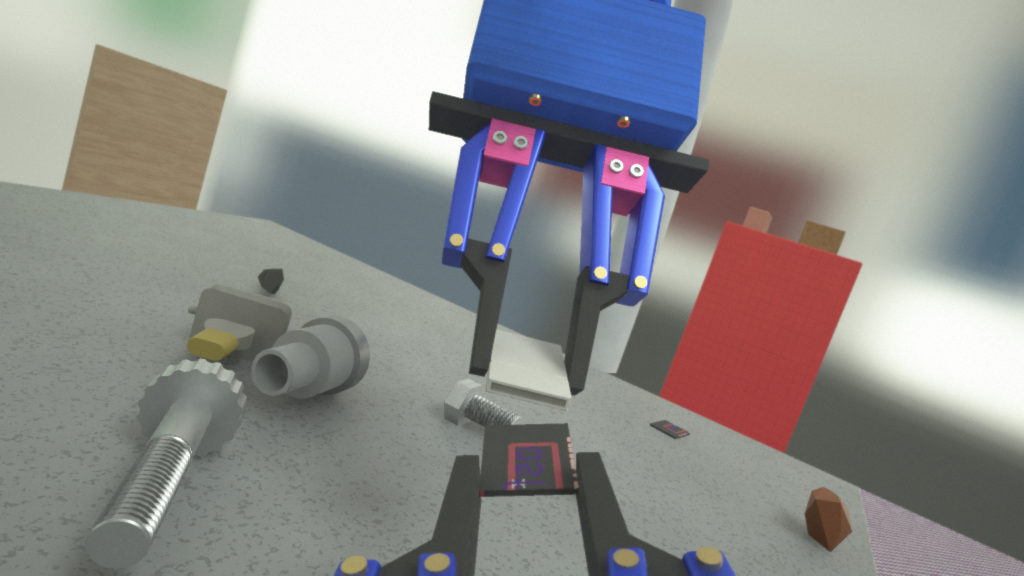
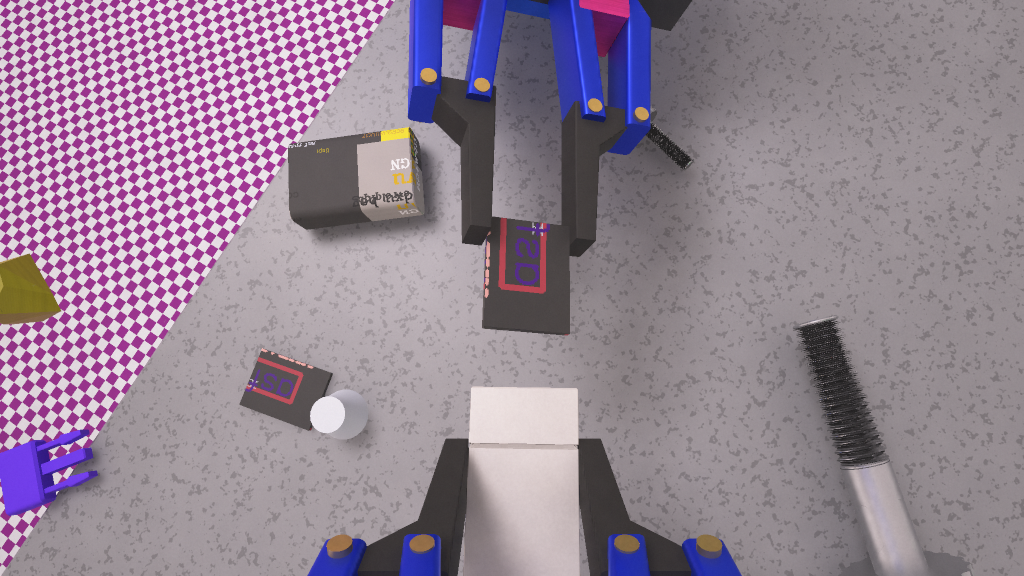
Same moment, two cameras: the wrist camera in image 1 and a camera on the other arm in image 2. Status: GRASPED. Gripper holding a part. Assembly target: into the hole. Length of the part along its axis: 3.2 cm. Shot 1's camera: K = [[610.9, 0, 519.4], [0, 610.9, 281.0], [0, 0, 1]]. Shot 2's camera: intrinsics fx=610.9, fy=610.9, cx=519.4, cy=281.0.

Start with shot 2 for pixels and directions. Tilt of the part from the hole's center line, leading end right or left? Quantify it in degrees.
0°
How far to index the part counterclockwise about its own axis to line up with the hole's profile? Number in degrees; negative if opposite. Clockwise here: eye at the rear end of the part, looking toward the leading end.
-16
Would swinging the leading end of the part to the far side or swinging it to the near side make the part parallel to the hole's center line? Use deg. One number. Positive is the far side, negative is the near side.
0
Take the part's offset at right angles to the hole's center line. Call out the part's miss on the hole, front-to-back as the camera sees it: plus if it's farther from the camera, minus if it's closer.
+2.8 mm
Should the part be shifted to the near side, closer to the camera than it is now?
Yes
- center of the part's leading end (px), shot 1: (526,427)
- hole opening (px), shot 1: (528,394)
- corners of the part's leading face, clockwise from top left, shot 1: (485,424), (567,422), (567,429), (485,431)
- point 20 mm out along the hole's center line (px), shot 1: (529,425)
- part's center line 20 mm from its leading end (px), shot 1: (527,465)
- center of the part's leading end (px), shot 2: (526,331)
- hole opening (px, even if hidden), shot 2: (524,388)
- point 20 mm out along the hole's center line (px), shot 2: (525,313)
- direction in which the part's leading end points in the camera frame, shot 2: [-0.02, 0.95, -0.32]
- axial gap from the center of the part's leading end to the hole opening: 1.57 cm
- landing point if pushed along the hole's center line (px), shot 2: (525,390)
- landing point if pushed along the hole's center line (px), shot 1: (525,402)
